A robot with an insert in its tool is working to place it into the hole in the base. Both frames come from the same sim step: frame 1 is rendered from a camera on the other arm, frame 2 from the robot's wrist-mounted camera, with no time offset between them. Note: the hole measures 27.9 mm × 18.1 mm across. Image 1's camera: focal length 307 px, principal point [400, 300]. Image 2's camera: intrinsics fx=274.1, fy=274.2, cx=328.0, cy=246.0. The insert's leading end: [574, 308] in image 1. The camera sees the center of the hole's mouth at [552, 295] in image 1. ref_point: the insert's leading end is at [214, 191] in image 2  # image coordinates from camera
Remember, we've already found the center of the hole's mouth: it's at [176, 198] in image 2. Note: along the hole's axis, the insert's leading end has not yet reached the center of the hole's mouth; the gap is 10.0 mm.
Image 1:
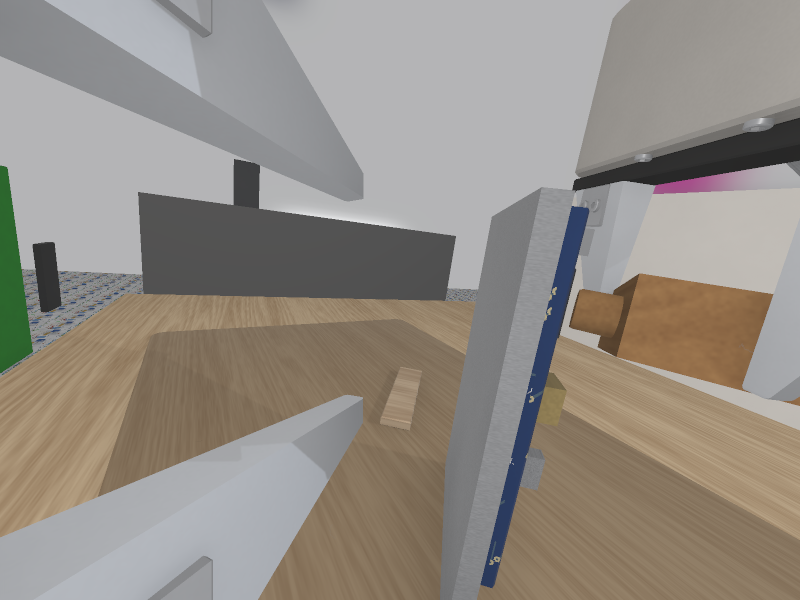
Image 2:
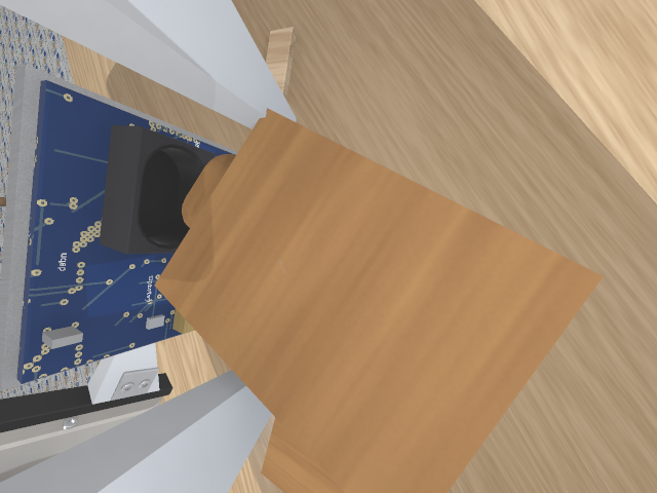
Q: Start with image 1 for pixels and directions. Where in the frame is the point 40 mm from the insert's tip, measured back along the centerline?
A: [716, 339]
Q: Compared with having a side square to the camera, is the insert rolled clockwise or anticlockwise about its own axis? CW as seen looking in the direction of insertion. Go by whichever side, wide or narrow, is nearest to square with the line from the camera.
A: clockwise
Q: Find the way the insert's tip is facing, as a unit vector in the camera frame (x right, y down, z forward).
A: [-0.86, -0.23, 0.46]
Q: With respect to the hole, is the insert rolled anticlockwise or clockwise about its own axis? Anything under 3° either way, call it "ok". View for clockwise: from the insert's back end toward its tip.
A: clockwise
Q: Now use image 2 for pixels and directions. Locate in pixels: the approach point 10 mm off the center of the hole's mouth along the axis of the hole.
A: [199, 203]
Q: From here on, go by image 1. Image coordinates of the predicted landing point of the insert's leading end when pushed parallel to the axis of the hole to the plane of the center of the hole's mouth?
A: [546, 304]
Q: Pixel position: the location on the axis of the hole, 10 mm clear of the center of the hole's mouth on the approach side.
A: [581, 299]
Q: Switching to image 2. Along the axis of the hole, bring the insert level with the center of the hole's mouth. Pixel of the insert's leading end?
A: [191, 187]
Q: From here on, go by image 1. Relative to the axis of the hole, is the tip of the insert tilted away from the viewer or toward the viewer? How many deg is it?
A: away, 19.7°
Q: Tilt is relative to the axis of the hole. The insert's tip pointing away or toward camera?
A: away
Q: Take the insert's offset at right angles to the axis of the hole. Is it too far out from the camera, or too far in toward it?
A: Too far out from the camera, 4.5 mm.
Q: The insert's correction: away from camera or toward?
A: Toward the camera.
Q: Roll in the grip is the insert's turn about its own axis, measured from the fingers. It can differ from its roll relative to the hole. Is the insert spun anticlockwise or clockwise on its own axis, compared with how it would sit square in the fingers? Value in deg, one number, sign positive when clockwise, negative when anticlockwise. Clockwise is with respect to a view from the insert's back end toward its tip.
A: +11.5
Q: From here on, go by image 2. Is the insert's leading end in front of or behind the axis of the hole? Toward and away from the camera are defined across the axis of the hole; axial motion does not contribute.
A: behind
